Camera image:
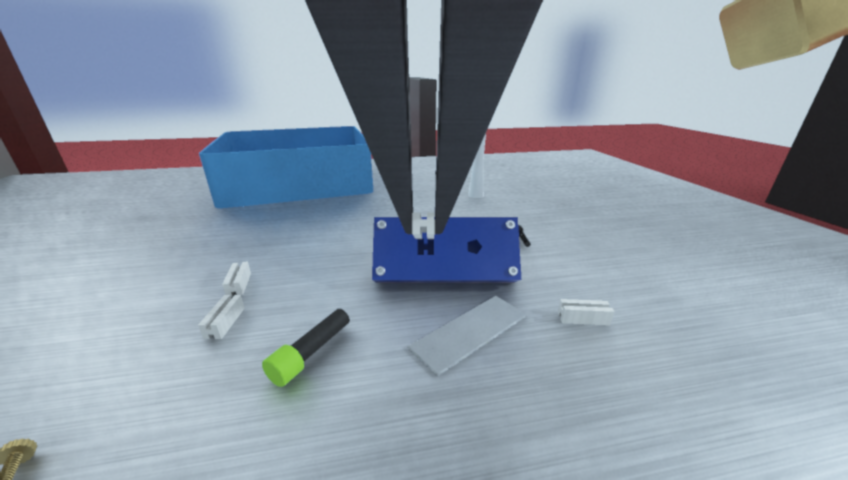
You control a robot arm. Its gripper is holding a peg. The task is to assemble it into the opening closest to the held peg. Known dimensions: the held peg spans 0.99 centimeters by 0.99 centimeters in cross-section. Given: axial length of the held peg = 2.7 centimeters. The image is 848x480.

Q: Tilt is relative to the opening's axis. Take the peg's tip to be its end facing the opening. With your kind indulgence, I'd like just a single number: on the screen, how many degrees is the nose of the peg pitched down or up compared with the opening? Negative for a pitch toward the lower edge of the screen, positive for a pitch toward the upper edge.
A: +8°
